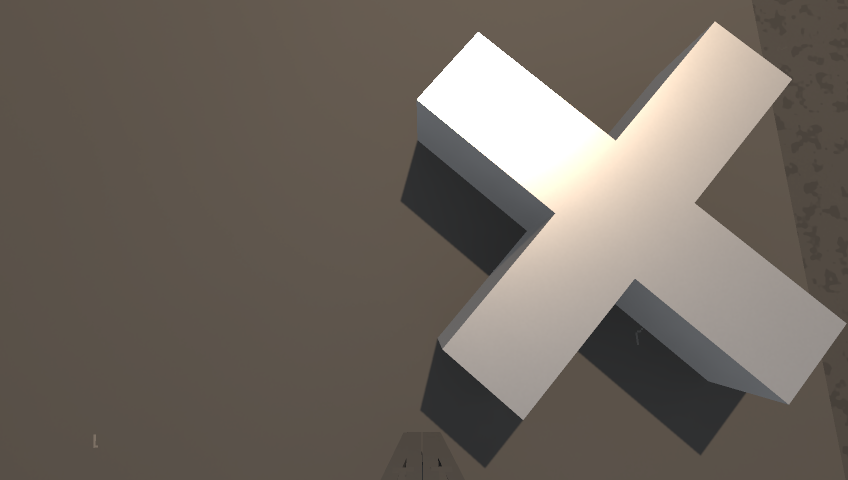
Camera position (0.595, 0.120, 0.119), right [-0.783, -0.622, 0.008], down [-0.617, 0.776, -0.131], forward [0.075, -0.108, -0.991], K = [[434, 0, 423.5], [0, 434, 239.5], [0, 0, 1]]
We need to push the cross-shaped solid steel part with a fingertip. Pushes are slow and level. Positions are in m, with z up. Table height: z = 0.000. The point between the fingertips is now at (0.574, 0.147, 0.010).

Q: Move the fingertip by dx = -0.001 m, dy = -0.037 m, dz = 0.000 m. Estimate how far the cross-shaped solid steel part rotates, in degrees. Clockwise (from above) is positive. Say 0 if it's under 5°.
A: 0

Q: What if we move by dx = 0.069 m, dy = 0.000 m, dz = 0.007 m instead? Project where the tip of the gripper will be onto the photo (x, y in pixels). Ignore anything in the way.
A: (193, 262)
